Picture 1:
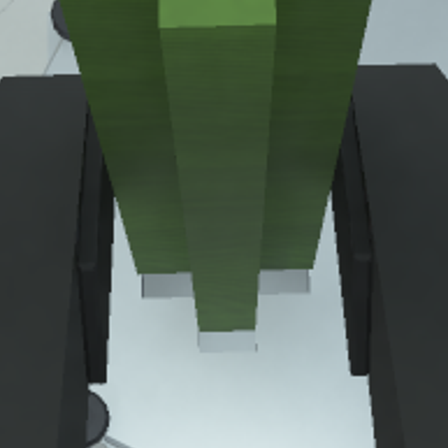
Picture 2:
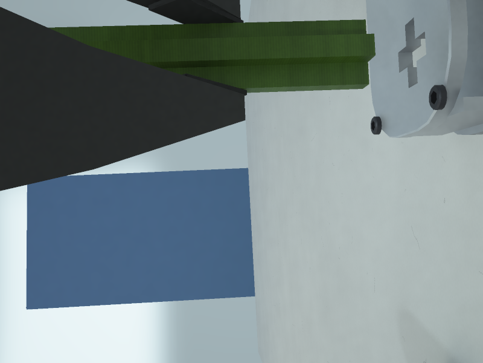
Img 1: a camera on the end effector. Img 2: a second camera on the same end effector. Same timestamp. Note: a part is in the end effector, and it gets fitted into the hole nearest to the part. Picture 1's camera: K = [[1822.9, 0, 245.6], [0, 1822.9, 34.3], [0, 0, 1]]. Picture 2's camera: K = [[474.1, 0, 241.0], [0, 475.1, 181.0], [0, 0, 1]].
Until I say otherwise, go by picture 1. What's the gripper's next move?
It's lined up and straight, so slide it straight in.
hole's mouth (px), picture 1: (225,267)
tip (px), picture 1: (224,243)
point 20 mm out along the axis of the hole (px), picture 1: (223,225)
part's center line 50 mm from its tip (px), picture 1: (219,91)
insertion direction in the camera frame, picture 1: [-0.01, 0.31, 0.95]
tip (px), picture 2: (364,54)
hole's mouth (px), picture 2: (411,53)
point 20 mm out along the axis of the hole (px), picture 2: (332,55)
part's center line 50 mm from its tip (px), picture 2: (161,60)
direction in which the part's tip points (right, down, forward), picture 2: [1.00, -0.04, 0.06]
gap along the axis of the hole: 12.0 mm
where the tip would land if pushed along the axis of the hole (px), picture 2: (411,53)
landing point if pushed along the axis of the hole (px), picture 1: (225,268)
